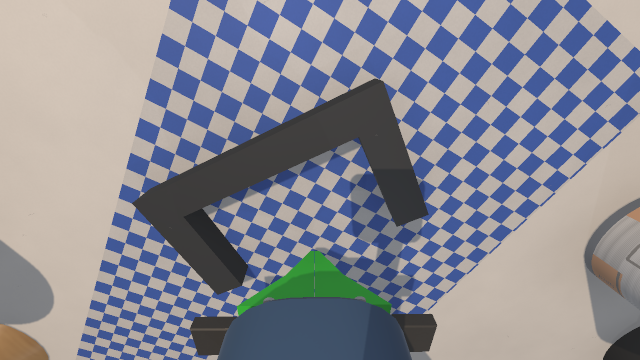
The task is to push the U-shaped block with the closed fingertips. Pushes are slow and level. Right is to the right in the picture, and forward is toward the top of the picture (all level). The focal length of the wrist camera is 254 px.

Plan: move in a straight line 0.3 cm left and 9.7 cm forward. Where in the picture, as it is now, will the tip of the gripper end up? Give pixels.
(305, 80)

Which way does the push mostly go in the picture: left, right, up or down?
up

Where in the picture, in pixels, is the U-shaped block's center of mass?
(275, 184)

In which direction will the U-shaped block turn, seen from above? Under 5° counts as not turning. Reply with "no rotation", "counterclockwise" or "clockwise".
counterclockwise
